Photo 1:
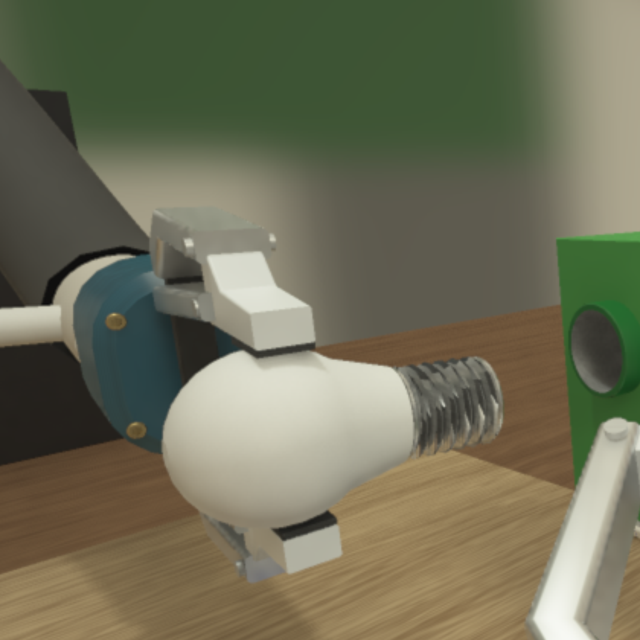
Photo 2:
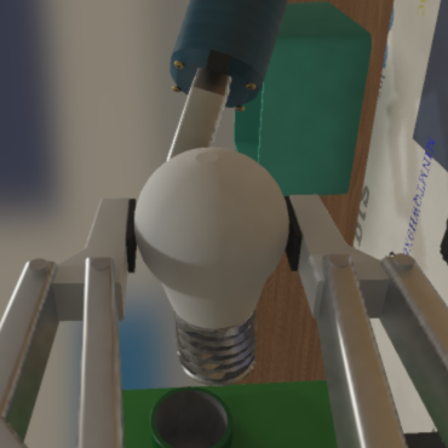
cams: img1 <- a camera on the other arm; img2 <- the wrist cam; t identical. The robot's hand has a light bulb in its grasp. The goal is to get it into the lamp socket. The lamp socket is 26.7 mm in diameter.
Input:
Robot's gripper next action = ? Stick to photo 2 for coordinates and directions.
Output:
Tilt the light bulb's tail end 3° right, pivoting on its leading end. Shift the light bulb 8.6 mm left and 3.6 mm to the far side. Then push it straight in.
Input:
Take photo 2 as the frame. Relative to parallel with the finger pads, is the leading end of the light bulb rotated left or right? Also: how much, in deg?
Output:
right, 3°
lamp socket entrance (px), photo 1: (595, 351)
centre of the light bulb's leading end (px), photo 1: (482, 399)
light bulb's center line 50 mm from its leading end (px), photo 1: (291, 432)
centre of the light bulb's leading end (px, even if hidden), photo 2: (216, 356)
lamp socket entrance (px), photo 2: (191, 419)
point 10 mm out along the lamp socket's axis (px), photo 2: (191, 401)
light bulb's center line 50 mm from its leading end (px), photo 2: (211, 234)
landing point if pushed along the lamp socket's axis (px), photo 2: (214, 429)
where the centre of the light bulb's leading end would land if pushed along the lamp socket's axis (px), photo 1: (588, 373)
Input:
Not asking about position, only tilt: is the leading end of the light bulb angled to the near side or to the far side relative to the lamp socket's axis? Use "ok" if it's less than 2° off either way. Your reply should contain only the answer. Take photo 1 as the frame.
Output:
ok
